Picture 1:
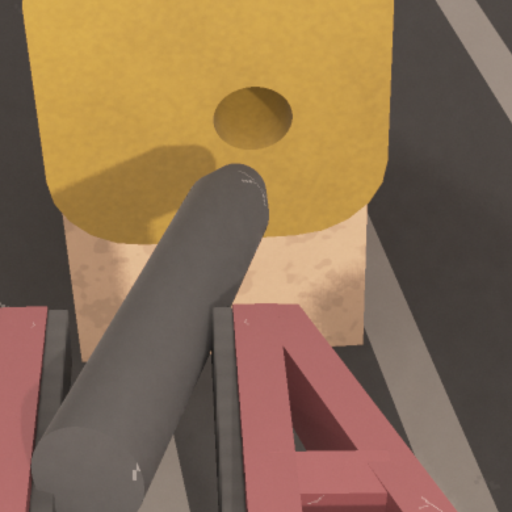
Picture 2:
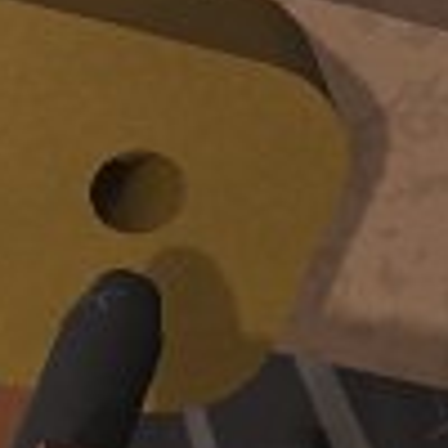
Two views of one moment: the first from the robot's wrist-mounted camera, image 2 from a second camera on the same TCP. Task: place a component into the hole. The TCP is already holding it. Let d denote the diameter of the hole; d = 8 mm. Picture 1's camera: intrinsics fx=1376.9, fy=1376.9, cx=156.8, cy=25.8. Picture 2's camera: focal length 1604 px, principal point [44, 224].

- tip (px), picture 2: [128, 293]
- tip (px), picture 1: [238, 188]
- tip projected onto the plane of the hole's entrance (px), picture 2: [118, 213]
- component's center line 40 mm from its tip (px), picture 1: [104, 445]
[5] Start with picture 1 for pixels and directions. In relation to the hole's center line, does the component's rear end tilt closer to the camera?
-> yes
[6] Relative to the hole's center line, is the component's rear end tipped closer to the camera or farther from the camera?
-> closer
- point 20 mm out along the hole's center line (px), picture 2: [160, 336]
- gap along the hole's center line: 12 mm
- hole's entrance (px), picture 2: [138, 193]
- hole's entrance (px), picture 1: [252, 118]
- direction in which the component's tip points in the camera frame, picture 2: [0.30, -0.66, 0.69]
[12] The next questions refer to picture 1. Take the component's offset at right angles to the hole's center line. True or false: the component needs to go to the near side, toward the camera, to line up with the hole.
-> False
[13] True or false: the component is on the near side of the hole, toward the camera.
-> True
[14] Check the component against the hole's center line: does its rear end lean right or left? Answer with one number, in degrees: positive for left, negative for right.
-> +15
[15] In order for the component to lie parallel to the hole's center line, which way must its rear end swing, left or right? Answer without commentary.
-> right
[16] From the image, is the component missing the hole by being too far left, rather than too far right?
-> Yes
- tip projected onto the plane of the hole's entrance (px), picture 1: [230, 111]
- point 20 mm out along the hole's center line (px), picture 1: [271, 257]
